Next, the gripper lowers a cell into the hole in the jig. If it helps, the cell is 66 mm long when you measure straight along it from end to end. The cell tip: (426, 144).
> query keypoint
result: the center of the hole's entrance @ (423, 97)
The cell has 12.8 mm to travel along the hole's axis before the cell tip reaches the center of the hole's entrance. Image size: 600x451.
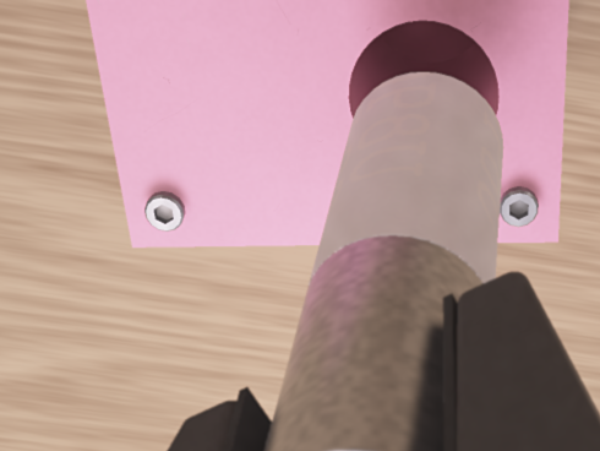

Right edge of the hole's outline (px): (498, 102)
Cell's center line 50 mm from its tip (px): (382, 417)
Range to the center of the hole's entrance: 15.7 cm
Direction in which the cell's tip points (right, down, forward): [0.07, -0.68, 0.73]
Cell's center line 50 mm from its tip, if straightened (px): (414, 365)
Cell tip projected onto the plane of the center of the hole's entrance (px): (428, 107)
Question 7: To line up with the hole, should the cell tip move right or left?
Left
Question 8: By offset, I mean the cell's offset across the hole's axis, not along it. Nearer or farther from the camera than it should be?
farther
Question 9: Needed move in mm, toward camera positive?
1.2 mm
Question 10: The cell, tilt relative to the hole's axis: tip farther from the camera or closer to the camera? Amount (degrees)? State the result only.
Closer, 7 deg
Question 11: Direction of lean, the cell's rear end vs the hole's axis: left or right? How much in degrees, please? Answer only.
Left, 3 deg
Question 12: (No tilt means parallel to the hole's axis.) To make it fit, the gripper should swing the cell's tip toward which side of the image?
Left
